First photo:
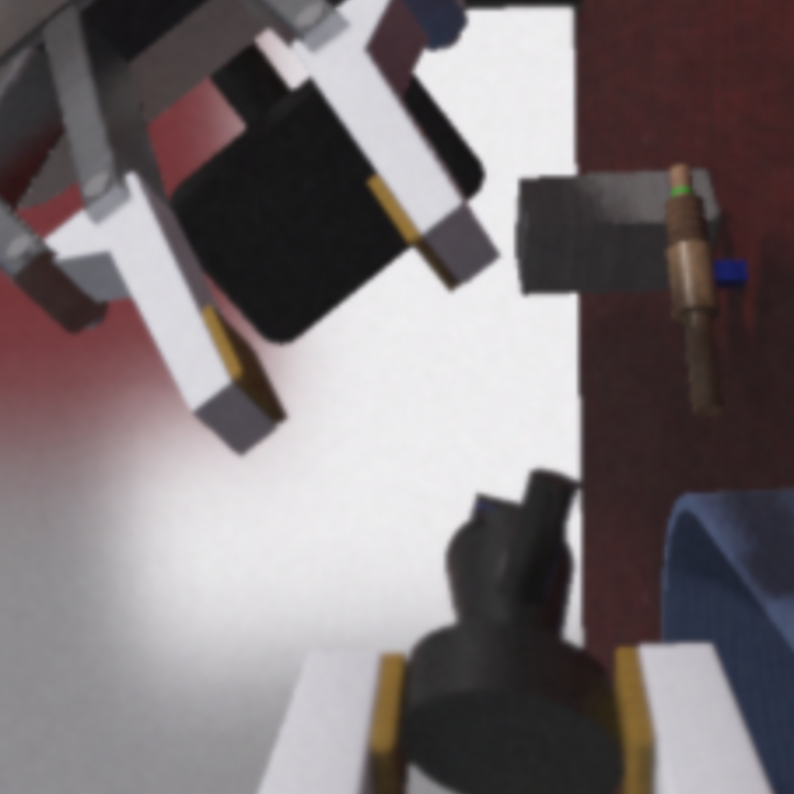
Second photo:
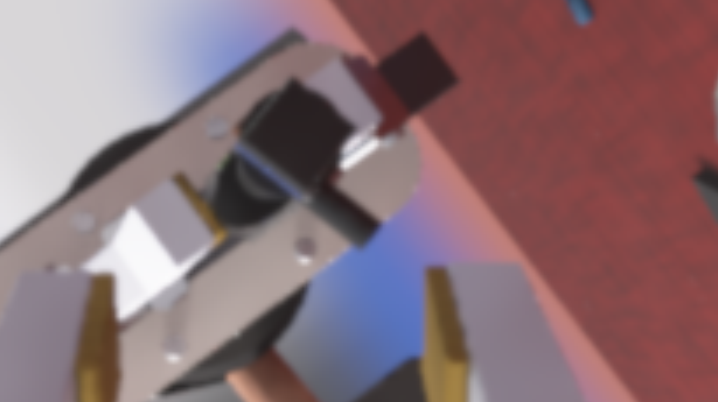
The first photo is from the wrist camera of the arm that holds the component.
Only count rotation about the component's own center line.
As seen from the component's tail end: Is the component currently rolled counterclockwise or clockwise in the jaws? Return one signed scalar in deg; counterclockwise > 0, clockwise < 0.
-15
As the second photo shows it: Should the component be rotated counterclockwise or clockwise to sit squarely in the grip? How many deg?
15° clockwise
